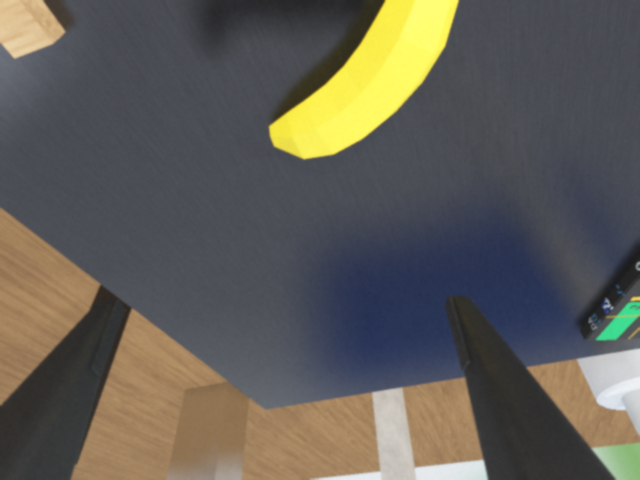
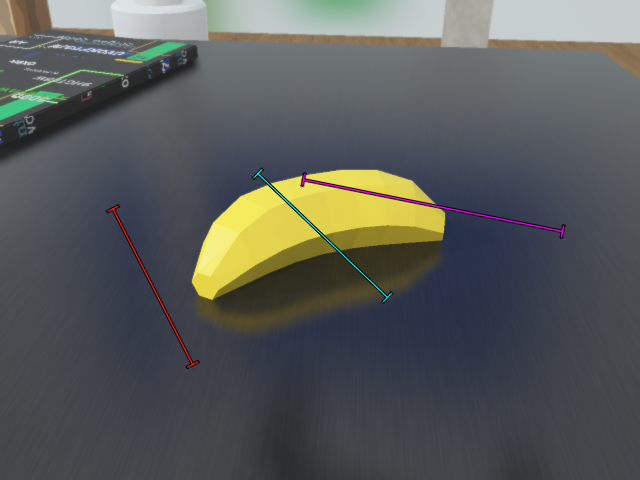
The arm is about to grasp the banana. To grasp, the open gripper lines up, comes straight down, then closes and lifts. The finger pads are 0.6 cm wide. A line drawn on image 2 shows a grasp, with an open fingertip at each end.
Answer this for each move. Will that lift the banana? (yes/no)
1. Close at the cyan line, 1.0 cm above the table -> yes
